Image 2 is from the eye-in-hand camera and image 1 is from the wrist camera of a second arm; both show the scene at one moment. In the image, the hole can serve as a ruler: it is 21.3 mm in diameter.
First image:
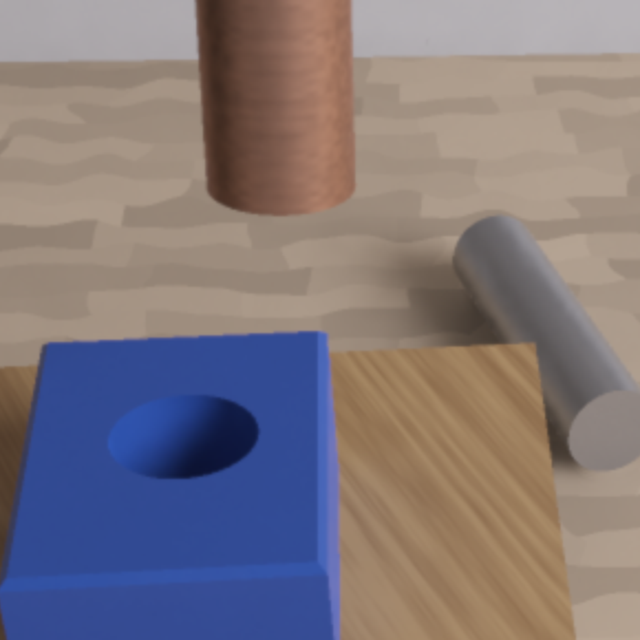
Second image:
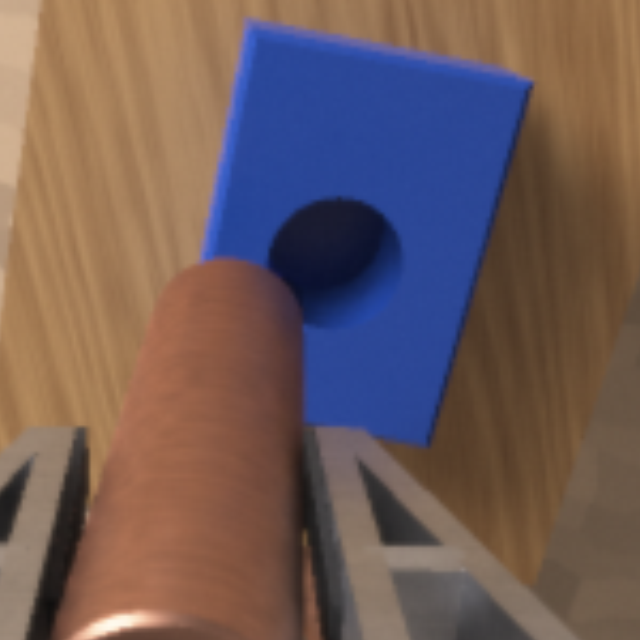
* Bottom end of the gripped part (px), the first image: (281, 185)
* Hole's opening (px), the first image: (184, 435)
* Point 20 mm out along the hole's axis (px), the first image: (167, 314)
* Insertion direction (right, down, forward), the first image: [-0.01, 0.77, 0.64]
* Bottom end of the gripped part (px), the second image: (226, 332)
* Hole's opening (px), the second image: (335, 265)
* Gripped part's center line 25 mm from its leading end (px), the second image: (213, 417)
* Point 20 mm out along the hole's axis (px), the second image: (347, 300)
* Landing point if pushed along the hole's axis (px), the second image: (225, 260)
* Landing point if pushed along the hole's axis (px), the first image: (303, 420)
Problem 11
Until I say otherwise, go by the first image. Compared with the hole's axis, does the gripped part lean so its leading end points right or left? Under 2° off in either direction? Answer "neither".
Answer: Left
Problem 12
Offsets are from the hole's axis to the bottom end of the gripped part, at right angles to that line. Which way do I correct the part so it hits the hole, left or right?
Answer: left
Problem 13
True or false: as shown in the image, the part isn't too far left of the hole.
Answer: True
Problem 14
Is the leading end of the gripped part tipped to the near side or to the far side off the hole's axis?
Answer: Near side
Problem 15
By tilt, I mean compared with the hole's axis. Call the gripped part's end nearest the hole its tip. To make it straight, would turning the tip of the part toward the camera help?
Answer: No
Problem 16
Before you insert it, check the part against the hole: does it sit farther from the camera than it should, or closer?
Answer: Farther
